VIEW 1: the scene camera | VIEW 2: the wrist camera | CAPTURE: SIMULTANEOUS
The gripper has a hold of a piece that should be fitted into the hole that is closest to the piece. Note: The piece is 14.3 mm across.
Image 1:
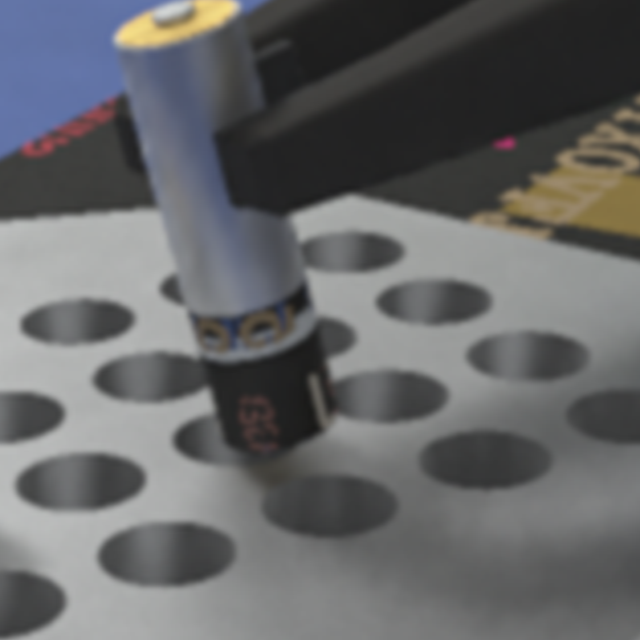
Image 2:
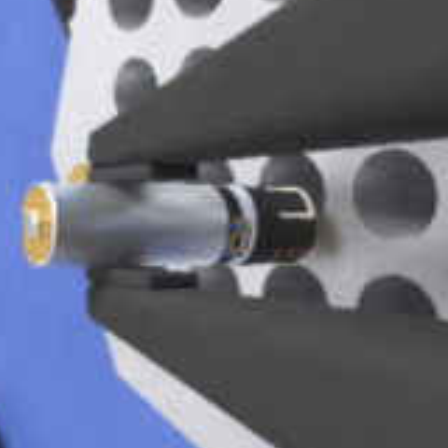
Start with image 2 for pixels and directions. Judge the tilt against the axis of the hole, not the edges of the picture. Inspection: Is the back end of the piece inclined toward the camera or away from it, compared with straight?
The back end is inclined 10° away from the camera.
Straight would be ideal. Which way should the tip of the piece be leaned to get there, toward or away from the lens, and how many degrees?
Away from the lens, 10°
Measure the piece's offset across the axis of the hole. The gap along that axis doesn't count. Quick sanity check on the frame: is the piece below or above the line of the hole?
Below
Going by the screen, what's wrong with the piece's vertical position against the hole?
It's low
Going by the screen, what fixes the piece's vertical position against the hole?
Bring it higher
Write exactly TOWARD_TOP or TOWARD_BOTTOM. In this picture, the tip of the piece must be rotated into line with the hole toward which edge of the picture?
TOWARD_TOP
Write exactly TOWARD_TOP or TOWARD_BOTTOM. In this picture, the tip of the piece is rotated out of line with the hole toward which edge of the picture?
TOWARD_BOTTOM
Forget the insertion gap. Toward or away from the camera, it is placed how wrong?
Too much toward the camera
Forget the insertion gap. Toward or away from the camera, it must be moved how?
Away from the camera
